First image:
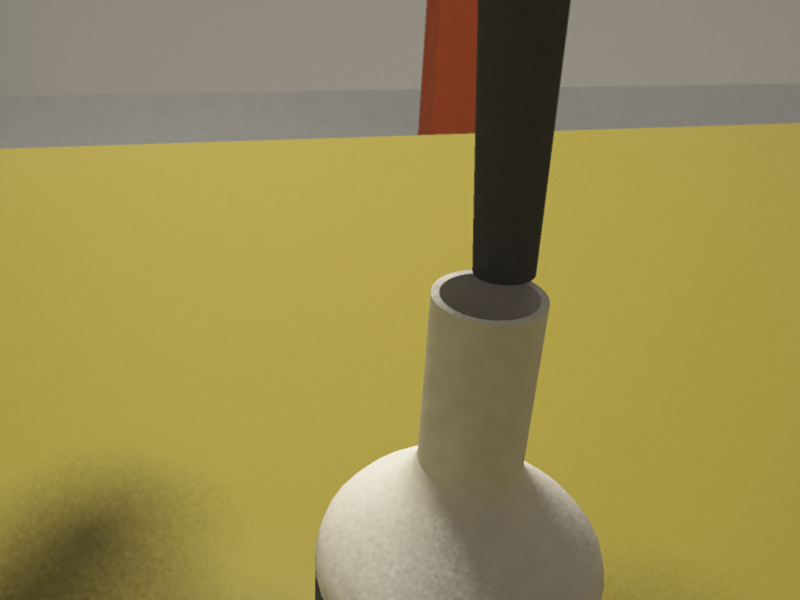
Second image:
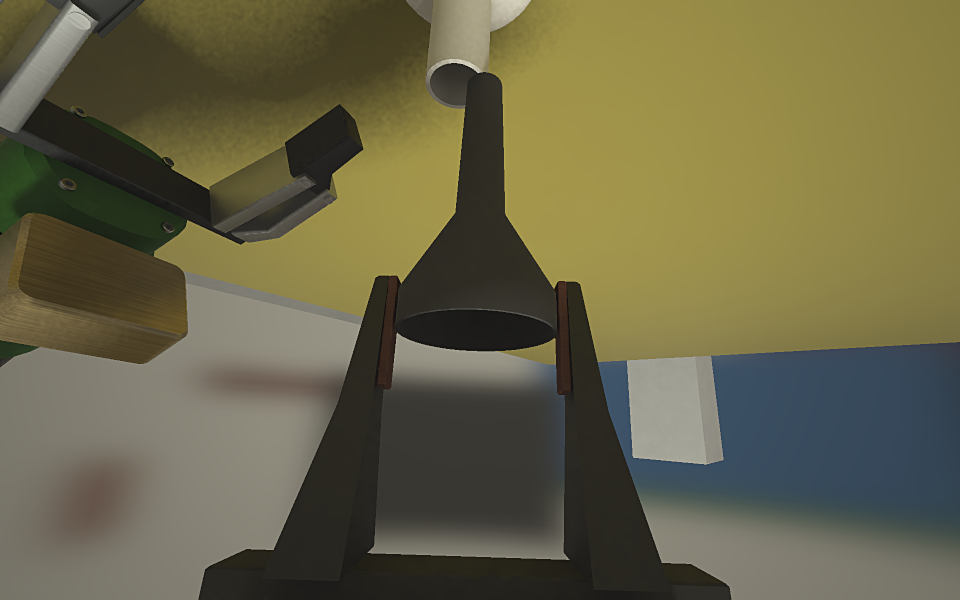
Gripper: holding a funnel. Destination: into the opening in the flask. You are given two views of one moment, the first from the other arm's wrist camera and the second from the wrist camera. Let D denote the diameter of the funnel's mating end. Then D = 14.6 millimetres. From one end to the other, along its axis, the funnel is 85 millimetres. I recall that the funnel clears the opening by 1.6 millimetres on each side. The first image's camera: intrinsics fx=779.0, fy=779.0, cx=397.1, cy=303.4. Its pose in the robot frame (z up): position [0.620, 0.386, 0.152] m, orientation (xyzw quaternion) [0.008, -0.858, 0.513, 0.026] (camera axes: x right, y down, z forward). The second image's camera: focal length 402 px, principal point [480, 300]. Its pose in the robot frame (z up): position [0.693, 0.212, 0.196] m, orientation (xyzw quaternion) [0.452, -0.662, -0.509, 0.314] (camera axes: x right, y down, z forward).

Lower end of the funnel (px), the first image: [504, 272]
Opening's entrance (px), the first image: [490, 295]
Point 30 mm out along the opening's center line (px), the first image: [510, 125]
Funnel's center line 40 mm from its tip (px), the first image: [520, 44]
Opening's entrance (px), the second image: [456, 85]
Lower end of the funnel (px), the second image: [484, 87]
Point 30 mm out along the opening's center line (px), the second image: [450, 162]
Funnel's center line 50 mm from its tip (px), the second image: [480, 218]
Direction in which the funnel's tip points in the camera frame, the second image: [0.03, -0.94, 0.34]
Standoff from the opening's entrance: 0.0005 m
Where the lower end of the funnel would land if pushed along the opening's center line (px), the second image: [484, 86]
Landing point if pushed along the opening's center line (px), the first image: [503, 274]
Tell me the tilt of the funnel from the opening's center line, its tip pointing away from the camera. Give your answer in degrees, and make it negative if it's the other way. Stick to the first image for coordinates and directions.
-1.4
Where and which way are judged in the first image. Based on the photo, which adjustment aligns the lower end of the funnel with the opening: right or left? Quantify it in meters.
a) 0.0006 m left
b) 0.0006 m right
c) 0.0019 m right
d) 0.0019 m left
d
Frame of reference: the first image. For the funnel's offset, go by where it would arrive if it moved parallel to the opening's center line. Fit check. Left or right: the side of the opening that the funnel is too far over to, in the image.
Right
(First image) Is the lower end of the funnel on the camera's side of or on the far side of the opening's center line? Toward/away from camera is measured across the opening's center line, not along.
Far side
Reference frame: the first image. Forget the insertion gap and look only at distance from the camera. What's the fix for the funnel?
Move it toward the camera.
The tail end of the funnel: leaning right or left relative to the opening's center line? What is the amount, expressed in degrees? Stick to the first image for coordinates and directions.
Left, 2.9°
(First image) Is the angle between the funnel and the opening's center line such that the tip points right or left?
Right
